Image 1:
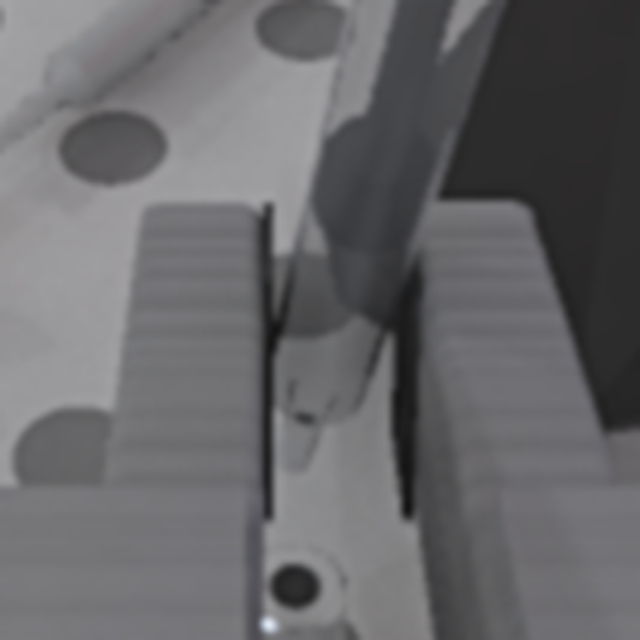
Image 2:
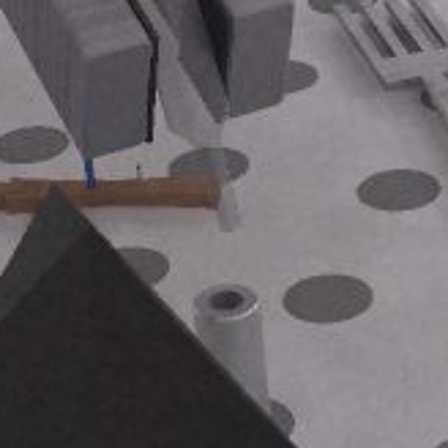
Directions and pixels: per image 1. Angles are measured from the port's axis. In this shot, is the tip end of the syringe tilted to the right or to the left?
It's tilted to the left.
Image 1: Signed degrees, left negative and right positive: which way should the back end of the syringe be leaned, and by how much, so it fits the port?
-6°
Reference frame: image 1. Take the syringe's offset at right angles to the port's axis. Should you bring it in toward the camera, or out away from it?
In toward the camera
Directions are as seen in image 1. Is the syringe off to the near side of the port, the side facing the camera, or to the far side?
far
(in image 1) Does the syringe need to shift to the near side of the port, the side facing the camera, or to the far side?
near
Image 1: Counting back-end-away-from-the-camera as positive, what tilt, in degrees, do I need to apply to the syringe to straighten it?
13 degrees
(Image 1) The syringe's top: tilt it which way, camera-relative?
Away from the camera.
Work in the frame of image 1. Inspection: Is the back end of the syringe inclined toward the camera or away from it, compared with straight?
The back end is inclined 13° toward the camera.
